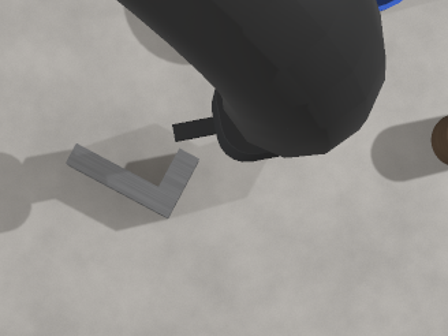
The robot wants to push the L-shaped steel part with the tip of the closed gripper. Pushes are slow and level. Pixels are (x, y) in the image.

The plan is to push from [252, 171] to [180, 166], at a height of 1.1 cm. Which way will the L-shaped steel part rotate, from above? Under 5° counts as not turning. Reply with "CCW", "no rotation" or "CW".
CCW
